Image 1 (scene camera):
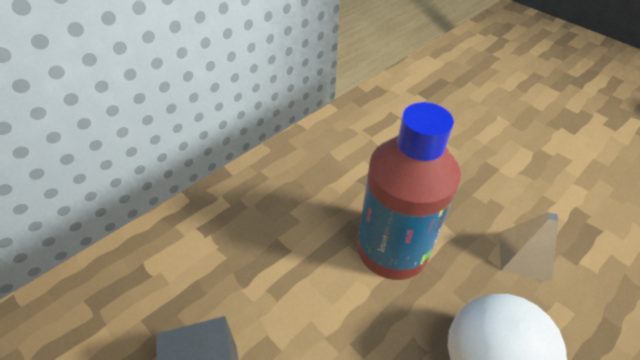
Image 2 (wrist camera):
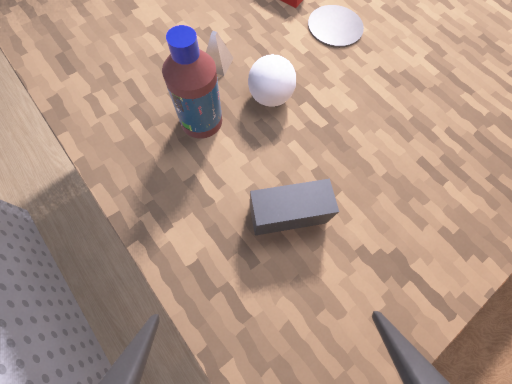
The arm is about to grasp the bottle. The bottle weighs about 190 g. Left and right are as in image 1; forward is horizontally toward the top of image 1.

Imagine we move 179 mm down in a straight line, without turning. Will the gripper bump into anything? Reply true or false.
false
